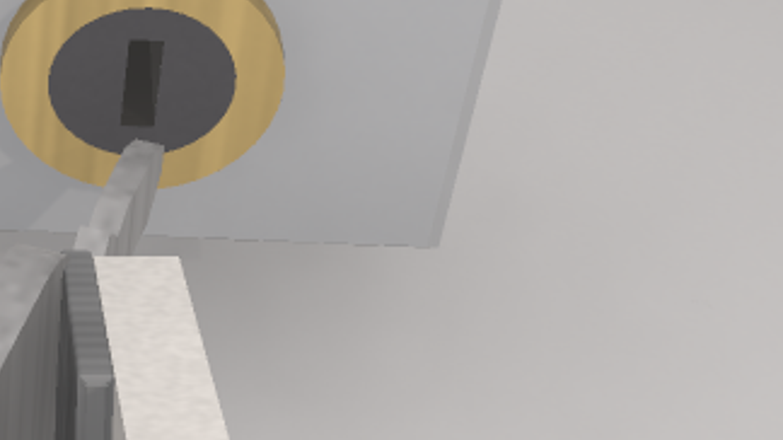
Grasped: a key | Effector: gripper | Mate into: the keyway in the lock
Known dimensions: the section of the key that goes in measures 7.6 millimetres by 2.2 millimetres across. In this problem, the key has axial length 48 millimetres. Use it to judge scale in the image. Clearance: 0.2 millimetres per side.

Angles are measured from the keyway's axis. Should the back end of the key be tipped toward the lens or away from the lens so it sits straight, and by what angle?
Away from the lens, 8°

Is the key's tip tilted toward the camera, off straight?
No.

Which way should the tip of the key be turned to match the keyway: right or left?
Left

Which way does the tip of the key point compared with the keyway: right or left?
Right

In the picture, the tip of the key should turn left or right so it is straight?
left

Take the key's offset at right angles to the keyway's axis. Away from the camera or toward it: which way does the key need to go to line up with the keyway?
toward

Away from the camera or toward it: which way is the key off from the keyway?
away
